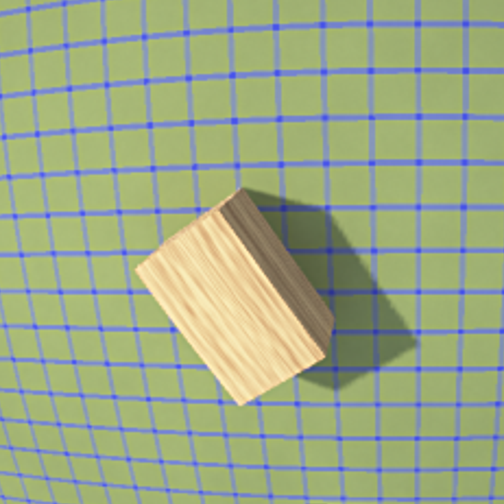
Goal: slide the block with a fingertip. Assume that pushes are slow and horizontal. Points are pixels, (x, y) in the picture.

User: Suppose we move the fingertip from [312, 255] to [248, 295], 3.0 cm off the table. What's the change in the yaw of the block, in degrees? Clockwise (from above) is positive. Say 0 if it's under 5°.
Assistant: 0
